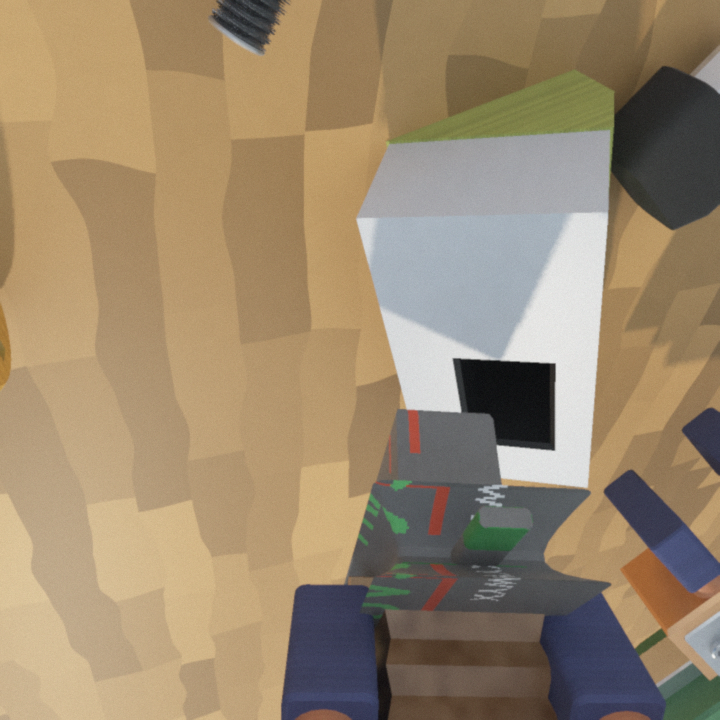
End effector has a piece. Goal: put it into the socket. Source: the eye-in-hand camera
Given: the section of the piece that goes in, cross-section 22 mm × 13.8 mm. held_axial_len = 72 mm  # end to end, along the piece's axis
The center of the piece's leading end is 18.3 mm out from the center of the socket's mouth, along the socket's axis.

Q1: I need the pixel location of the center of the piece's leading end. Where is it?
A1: (429, 445)

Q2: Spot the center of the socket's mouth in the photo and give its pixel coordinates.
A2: (506, 406)

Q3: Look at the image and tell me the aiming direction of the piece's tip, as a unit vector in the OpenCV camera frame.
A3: [0.00, -0.81, 0.58]

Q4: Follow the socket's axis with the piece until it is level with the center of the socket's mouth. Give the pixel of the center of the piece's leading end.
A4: (449, 358)

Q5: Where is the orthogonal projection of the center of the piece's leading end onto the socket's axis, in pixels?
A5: (493, 494)

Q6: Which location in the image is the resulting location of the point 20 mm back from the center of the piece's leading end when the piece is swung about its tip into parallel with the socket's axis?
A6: (400, 568)

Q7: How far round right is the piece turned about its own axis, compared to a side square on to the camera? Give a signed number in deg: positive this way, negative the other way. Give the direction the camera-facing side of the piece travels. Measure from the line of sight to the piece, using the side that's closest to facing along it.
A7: 13

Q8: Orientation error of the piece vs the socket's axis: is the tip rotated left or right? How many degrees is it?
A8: 15° left

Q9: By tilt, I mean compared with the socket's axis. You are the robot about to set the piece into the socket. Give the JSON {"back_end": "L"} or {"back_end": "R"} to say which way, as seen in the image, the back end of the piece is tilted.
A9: {"back_end": "R"}

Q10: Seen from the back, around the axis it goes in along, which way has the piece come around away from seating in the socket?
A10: Clockwise

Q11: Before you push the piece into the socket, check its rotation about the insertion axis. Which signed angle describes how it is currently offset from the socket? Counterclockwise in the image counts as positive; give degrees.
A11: -19°

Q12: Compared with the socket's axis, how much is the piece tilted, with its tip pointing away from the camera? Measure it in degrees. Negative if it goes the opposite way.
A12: -5

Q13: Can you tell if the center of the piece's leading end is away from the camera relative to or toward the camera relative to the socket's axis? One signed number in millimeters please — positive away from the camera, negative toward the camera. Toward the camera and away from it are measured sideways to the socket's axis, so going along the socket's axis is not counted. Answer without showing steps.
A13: -10
